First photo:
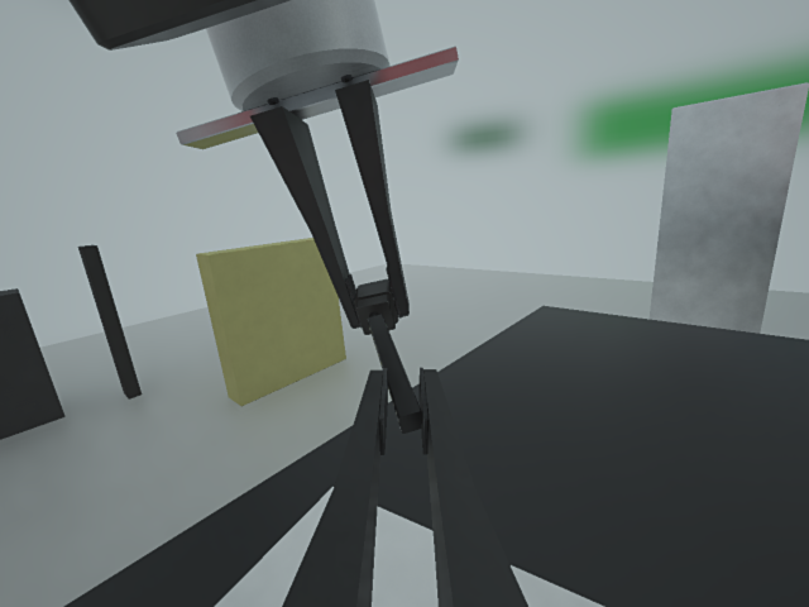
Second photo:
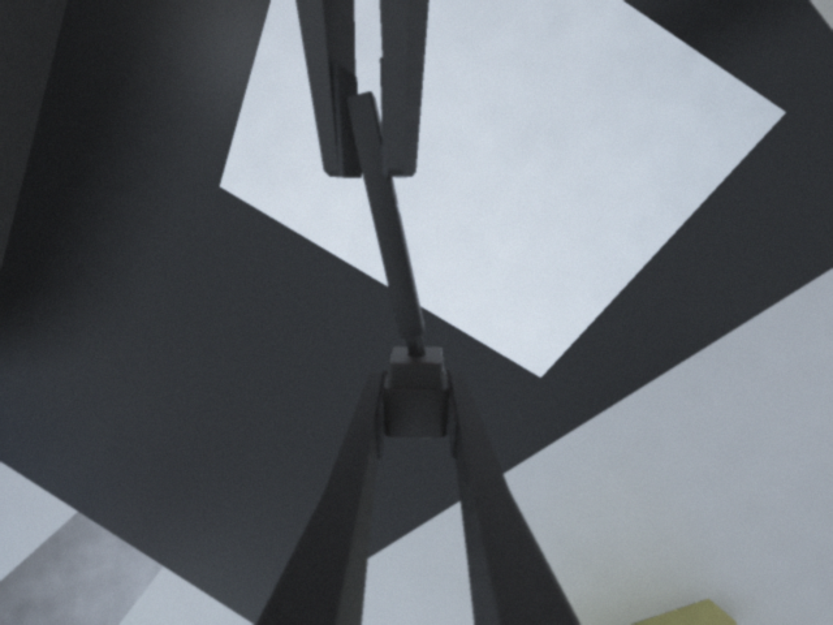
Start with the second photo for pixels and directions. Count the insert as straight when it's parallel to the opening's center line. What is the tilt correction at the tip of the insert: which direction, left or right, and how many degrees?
Left, 12°

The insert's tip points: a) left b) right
b

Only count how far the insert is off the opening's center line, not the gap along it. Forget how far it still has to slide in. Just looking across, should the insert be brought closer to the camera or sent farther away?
farther away
